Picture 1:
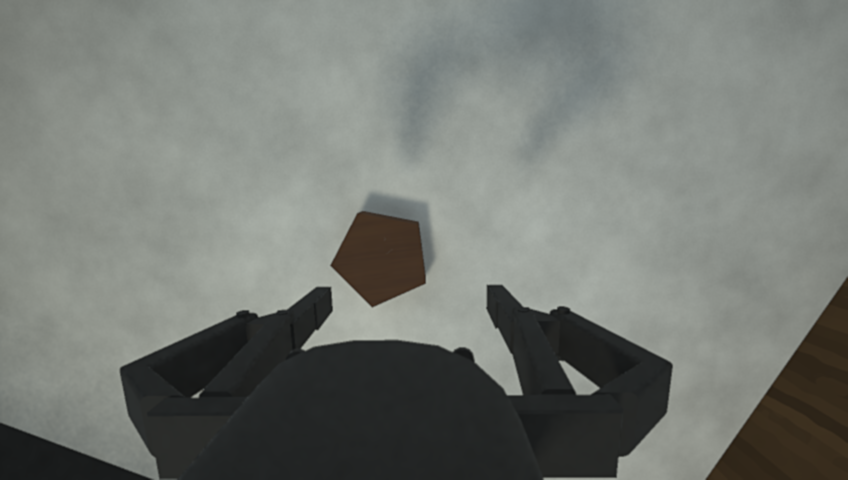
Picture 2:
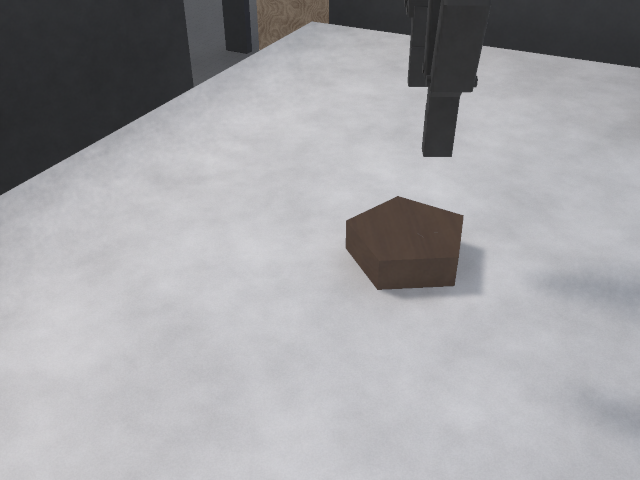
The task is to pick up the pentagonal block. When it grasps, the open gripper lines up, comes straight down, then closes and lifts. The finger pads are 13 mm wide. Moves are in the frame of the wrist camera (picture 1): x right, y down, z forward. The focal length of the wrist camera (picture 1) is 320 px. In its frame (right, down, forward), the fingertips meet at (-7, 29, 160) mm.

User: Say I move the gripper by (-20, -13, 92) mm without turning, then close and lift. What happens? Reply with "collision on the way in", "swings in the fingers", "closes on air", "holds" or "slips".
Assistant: collision on the way in

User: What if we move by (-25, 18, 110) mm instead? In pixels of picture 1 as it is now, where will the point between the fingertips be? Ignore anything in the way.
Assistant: (385, 295)

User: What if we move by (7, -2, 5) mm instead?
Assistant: (423, 291)

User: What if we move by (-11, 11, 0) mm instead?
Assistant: (387, 320)

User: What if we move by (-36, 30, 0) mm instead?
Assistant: (337, 357)

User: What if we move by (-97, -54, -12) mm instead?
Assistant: (198, 186)

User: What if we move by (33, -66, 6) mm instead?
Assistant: (473, 168)

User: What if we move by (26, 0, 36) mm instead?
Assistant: (453, 287)

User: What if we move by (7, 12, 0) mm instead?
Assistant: (423, 322)
